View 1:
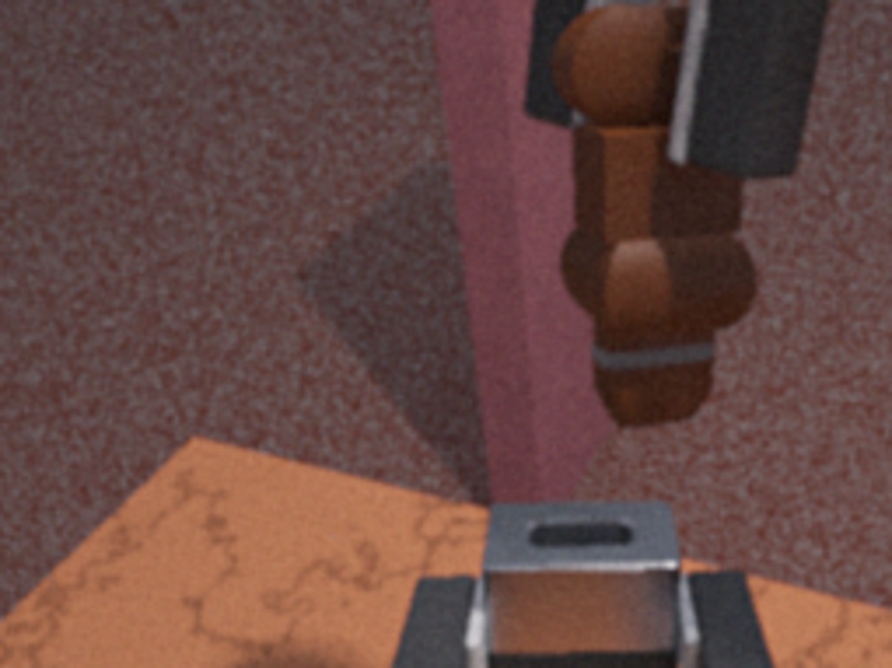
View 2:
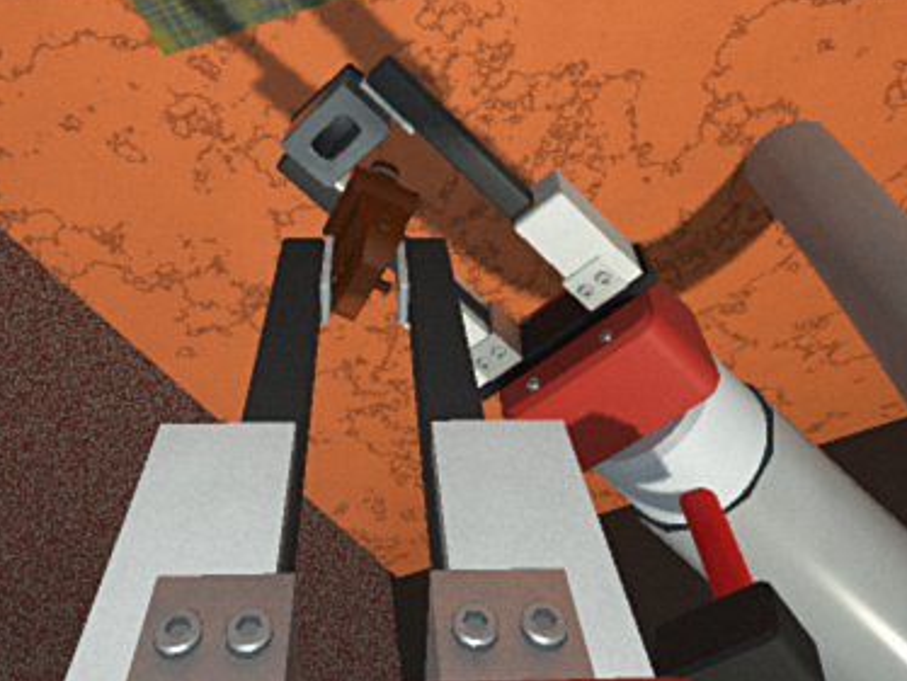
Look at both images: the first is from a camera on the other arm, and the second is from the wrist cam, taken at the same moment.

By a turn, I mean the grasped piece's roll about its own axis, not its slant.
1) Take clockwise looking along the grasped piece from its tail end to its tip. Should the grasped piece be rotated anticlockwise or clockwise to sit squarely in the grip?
Anticlockwise

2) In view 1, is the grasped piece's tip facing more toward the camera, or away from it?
Away
